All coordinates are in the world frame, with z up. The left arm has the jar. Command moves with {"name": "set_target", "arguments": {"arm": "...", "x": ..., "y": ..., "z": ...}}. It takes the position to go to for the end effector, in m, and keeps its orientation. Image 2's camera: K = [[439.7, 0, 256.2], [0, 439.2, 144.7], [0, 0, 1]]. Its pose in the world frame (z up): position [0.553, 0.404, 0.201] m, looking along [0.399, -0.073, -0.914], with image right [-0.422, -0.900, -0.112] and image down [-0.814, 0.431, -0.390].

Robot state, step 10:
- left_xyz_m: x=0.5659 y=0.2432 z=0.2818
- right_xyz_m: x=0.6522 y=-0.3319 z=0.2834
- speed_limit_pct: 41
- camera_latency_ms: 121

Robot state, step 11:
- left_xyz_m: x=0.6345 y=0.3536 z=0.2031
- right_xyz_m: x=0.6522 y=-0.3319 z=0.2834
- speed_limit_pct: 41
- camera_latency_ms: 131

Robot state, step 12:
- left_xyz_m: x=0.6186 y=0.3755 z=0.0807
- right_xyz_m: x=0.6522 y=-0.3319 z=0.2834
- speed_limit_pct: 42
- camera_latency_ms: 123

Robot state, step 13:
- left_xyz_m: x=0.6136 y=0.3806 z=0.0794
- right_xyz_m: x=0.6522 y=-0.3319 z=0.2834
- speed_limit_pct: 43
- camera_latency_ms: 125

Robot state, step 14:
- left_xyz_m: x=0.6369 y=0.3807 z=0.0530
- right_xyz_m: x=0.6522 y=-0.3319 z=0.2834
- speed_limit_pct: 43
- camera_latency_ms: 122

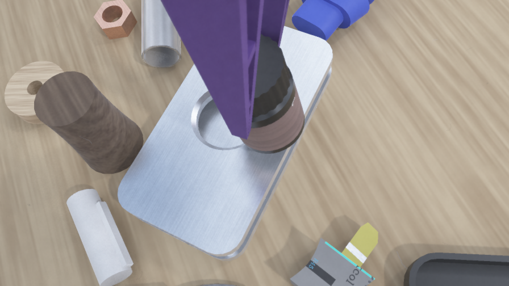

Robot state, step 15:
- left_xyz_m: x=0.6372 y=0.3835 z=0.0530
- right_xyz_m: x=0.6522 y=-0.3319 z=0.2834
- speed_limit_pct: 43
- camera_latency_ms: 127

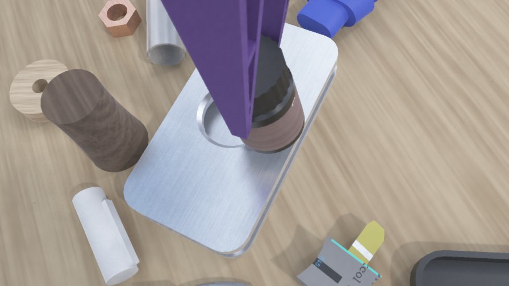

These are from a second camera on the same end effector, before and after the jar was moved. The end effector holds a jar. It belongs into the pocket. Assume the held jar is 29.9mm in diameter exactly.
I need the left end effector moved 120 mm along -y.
{"name": "set_target", "arguments": {"arm": "left", "x": 0.6372, "y": 0.2635, "z": 0.0530}}

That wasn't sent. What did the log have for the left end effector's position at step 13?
x=0.6136 y=0.3806 z=0.0794

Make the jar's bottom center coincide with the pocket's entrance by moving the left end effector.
{"name": "set_target", "arguments": {"arm": "left", "x": 0.6547, "y": 0.3961, "z": 0.0446}}
